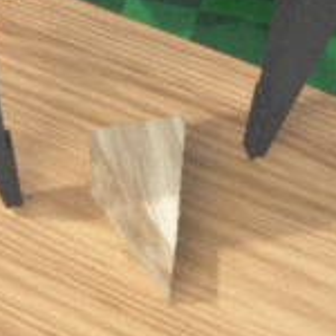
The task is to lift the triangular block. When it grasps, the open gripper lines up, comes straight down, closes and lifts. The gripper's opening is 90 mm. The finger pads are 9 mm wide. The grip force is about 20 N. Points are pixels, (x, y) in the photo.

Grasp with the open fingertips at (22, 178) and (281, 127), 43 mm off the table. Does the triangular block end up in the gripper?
No.
